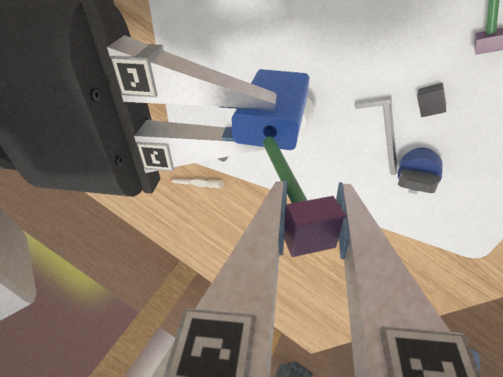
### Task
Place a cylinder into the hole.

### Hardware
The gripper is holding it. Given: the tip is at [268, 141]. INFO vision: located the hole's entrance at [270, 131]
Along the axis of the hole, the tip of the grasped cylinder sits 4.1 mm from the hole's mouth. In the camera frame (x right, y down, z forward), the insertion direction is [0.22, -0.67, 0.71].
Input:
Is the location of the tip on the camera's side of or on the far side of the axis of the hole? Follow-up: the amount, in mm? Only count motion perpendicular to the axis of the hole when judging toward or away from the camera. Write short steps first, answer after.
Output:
Tip at [268, 141], hole at [270, 131]
Gap along the axis ≈ 4.1 mm
Pushed straight in, it lands at [270, 136]
Its miss has a component of 4.2 px away from the camera
Scale that way ≈ 1.89 px/mm
Offset = 4.2 / 1.89 = 2.2 mm
Final answer: 2.2 mm to the far side
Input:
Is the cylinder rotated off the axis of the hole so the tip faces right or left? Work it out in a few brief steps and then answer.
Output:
Tip at [268, 141]
50 mm back along its center line: [310, 222]
If it were straight, that would be at [240, 222]
The difference has a component of 66.3 px right
At about 3.0 px/mm, that's 66.3 / 3.0 = 22.1 mm
Its tail end leans asin(22.1 / 50) = 26° that way, so its tip points left
Final answer: left
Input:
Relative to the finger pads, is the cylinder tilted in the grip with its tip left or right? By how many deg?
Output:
21° left
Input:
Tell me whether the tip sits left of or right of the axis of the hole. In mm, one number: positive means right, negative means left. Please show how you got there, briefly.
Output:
Tip at [268, 141], hole at [270, 131]
Gap along the axis ≈ 4.1 mm
Pushed straight in, it lands at [270, 136]
Its miss has a component of 1.5 px right
Scale that way ≈ 2.21 px/mm
Offset = 1.5 / 2.21 = 0.7 mm
Final answer: +0.7
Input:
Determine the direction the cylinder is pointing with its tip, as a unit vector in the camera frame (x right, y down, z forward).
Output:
[-0.25, -0.67, 0.70]
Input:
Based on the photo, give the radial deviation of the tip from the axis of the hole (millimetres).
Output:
2.3
